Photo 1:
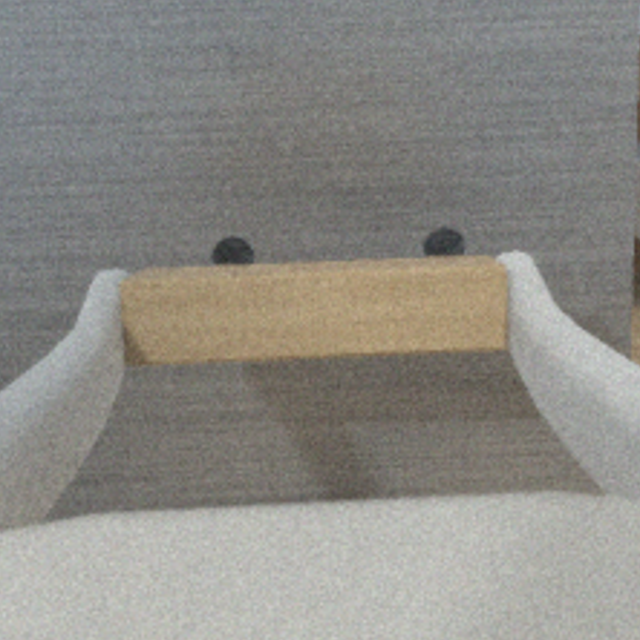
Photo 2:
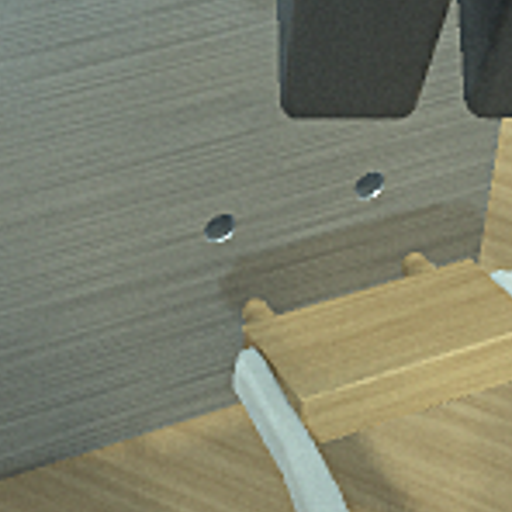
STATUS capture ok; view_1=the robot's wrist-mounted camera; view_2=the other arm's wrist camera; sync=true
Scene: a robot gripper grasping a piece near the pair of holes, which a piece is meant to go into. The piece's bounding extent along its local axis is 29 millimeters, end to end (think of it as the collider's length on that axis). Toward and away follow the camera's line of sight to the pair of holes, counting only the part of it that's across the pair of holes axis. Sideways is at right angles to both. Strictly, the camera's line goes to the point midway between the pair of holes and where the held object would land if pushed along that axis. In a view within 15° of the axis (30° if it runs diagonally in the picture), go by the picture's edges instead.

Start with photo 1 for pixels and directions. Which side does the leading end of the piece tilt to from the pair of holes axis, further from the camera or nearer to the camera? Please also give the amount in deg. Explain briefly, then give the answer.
Leading end at (317, 293)
20 mm back along its center line: (316, 308)
If it were straight, that would be at (321, 355)
The difference has a component of 45.0 px nearer to the camera
At about 9.3 px/mm, that's 45.0 / 9.3 = 4.8 mm
Its tail end leans asin(4.8 / 20) = 14° that way, so its leading end points further from the camera
Final answer: Further, 14°

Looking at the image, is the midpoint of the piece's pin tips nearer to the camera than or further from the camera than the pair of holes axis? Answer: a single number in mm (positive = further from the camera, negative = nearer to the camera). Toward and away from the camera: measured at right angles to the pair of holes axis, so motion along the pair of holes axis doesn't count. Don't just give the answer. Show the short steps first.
Photo 1: leading end at (317, 293), pair of holes at (339, 253)
Photo 2: leading end at (332, 285), pair of holes at (296, 206)
Let g be the gap along the axis, d the offset away from photo 1's camera, and s the offset to the right in photo 1
s ≈ -2.9 mm
In photo 1 it looks 4.3 mm out along the axis: 0.29 g + 0.96 d + 0.02 s = 4.3
In photo 2 it looks 12.9 mm out along the axis: 0.76 g + 0.59 d + 0.28 s = 12.9
Solving: g = 19.0 mm, d = -1.2 mm
Final answer: -1.2
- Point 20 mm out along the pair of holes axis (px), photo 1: (344, 303)
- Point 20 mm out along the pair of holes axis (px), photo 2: (352, 289)
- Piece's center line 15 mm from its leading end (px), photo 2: (378, 334)
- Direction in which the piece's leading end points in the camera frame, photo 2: [-0.37, -0.40, 0.84]
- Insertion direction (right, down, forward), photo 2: [-0.39, -0.60, 0.70]
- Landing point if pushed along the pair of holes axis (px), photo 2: (279, 206)
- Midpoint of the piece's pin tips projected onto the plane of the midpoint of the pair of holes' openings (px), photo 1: (315, 246)

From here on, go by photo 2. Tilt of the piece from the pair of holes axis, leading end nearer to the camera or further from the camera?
Further

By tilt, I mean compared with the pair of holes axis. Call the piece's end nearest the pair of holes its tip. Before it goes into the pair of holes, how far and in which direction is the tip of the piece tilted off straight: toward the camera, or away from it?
13° away from the camera
